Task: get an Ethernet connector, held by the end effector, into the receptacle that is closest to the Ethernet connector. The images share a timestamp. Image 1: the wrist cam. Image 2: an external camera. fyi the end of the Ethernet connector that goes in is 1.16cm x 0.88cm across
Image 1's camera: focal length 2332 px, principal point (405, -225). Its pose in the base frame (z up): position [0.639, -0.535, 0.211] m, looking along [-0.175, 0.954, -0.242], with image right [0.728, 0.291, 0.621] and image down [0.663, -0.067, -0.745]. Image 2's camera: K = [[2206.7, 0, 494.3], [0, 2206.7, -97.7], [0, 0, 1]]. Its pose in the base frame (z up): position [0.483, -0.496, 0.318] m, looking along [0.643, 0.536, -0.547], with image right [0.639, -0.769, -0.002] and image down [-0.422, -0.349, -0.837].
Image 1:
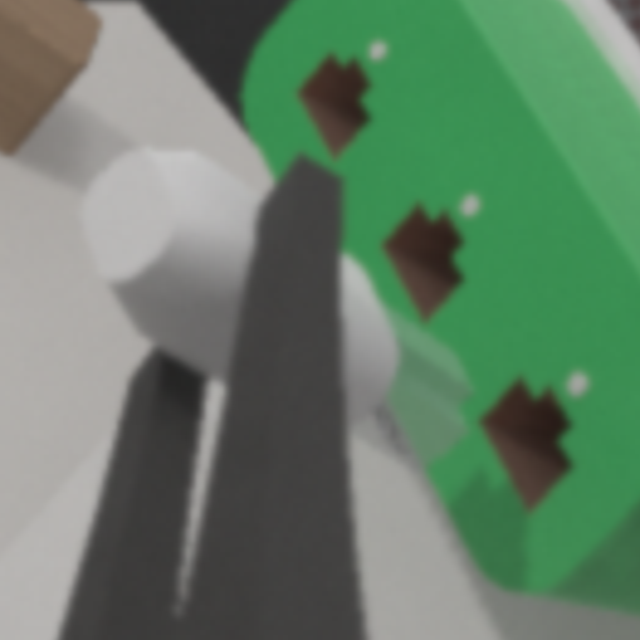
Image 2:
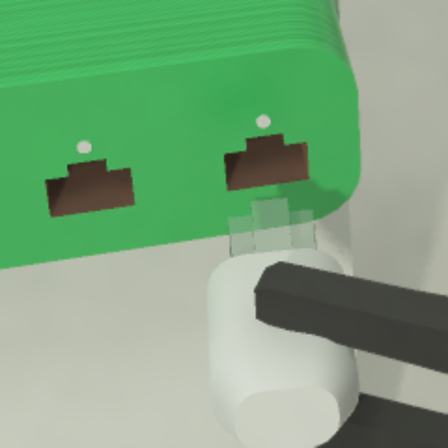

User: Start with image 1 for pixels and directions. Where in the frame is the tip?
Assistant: (423, 408)
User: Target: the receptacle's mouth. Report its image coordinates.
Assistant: (525, 443)
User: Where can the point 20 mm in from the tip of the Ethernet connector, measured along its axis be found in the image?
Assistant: (300, 327)
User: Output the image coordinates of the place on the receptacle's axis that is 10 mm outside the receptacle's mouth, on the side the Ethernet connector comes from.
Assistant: (459, 426)
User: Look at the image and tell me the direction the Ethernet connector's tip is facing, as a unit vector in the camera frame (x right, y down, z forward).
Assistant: [0.57, 0.54, 0.62]
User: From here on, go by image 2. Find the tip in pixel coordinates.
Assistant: (272, 233)
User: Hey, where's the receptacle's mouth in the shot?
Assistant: (267, 166)
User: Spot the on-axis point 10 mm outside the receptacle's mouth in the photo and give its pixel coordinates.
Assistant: (276, 211)
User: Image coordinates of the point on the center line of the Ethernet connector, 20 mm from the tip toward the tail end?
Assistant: (278, 310)
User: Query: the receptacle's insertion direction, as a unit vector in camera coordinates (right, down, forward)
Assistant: [-0.22, -0.53, 0.82]
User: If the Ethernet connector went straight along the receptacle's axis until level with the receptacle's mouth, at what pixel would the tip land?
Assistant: (258, 168)
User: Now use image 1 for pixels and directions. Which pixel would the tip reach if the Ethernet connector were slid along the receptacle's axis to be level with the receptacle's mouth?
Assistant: (519, 433)
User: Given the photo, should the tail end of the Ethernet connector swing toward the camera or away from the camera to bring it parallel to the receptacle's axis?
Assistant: Away
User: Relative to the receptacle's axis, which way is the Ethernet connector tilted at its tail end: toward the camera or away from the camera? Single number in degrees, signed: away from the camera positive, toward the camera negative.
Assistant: -3
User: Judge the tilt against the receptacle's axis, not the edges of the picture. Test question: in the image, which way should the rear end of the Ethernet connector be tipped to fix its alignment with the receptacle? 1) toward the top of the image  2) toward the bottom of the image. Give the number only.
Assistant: 2
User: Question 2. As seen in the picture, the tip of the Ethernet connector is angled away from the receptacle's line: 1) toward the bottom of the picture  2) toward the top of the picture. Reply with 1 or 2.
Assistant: 1
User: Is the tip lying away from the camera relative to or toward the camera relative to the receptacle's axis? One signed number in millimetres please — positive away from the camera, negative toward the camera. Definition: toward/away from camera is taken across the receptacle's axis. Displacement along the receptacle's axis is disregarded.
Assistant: 1.0
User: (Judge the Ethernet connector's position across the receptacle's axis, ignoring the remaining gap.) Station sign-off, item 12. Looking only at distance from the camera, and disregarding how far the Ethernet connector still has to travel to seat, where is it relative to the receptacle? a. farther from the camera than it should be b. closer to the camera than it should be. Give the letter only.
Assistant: a
